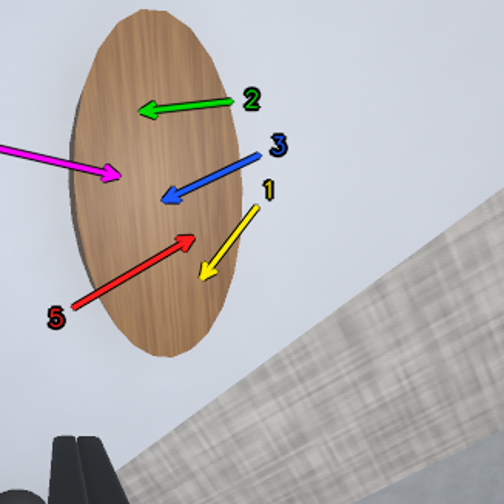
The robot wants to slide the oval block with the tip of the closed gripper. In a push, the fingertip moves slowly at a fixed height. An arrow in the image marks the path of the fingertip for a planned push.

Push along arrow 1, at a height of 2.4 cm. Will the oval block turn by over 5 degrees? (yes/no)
yes
